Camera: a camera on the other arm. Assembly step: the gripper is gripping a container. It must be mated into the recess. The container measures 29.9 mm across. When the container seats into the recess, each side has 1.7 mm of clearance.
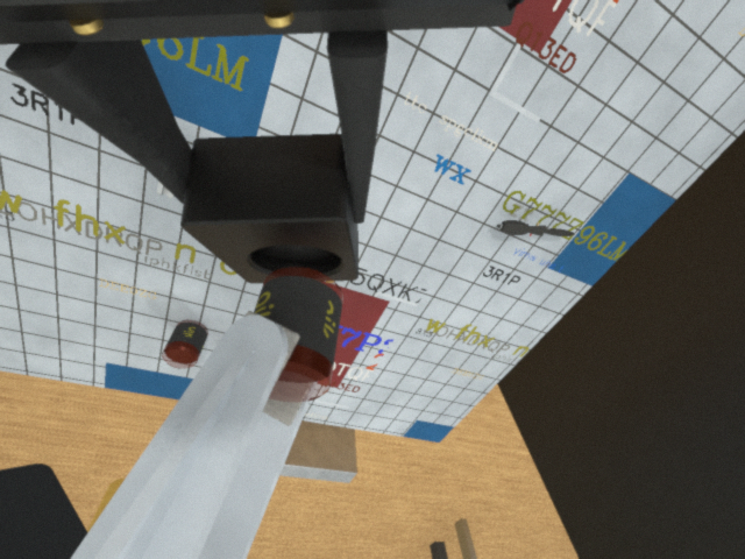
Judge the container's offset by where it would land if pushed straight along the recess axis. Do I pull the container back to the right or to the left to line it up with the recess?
left
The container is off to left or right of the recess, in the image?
Right
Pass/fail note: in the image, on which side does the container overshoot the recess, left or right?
Right
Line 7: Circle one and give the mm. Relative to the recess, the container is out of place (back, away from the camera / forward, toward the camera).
Back, away from the camera, 2.6 mm
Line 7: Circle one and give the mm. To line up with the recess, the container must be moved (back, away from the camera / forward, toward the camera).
Forward, toward the camera, 2.6 mm
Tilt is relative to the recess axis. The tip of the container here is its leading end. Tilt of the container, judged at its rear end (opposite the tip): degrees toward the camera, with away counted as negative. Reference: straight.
20°
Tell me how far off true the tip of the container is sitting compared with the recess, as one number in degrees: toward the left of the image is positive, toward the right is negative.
-9°
